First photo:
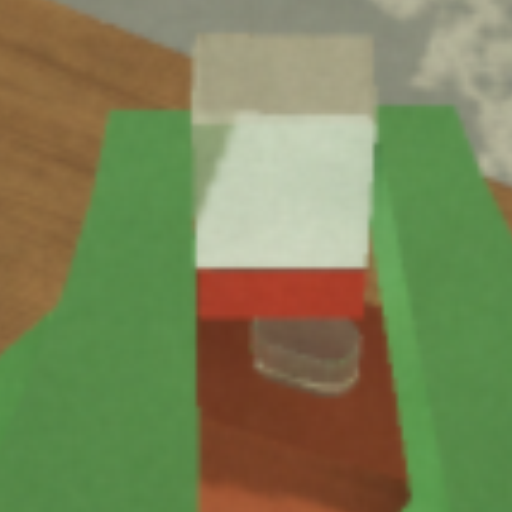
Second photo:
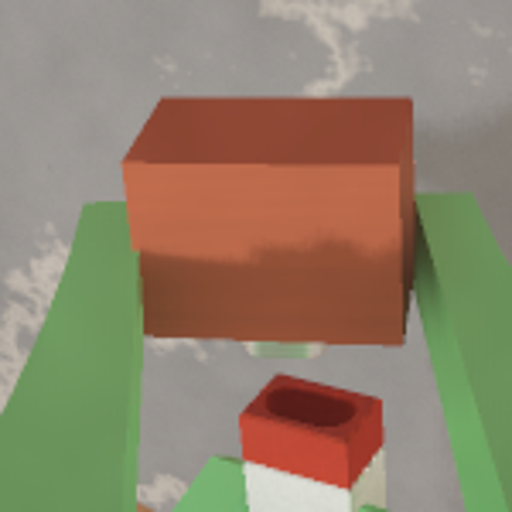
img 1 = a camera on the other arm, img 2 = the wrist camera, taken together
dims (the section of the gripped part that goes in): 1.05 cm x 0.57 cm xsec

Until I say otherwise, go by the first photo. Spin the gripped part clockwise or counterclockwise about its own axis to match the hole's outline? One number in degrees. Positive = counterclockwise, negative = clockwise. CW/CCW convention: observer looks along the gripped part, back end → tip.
-19

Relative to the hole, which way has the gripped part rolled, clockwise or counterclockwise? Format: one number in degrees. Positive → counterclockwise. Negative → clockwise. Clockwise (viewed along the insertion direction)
19

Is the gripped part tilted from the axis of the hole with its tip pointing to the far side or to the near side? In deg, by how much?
Near side, 2 degrees

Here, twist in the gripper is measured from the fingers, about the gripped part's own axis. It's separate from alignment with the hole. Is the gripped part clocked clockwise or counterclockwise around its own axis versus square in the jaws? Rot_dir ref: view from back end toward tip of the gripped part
Clockwise
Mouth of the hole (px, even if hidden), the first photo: (281,276)
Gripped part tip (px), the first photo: (306,330)
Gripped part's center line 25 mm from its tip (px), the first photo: (302,459)
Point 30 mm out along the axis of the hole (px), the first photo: (279,448)
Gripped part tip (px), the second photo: (287,345)
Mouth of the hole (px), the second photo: (310,405)
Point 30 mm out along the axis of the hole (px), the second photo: (293,185)
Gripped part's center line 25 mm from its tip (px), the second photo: (273,153)
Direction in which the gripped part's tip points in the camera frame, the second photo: [0.08, 0.92, 0.39]
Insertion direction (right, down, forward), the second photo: [0.09, 0.90, 0.42]
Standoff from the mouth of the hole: 8.2 mm
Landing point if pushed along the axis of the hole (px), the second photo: (292,401)
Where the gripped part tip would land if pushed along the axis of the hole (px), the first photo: (308,278)
